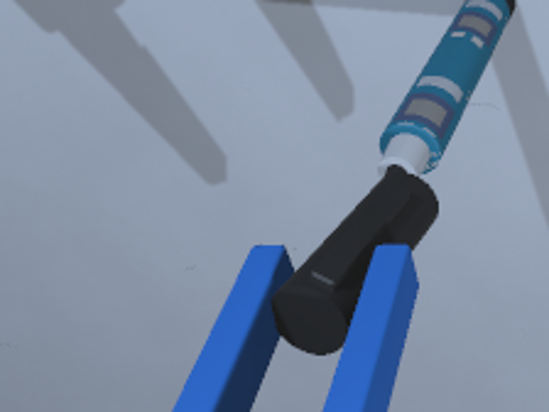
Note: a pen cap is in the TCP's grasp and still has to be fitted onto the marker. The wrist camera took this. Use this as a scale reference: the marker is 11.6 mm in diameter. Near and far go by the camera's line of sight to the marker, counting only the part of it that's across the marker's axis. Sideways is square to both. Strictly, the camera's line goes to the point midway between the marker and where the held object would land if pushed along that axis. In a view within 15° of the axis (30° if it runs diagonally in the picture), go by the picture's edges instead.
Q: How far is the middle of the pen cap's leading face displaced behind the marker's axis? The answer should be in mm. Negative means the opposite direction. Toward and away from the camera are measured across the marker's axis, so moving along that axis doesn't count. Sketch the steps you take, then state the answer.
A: Leading end at (407, 200), marker at (388, 189)
Gap along the axis ≈ 15.2 mm
Pushed straight on, it lands at (428, 160)
Its miss has a component of 43.3 px toward the viewer
Scale that way ≈ 3.02 px/mm
Offset = 43.3 / 3.02 = 14.3 mm
So: -14.3

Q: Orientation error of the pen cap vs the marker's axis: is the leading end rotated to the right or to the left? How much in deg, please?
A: Right, 9°

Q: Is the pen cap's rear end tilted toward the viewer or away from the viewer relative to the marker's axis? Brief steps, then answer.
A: If it were straight, the pen cap would be seen about 45° from end-on
It's seen about 42° from end-on
Its rear end leans 45 - 42 = 3° toward the viewer, so its leading end points away from the viewer
So: Toward

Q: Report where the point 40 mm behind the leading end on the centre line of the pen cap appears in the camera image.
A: (309, 319)

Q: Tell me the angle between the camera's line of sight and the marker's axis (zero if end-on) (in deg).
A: 45°
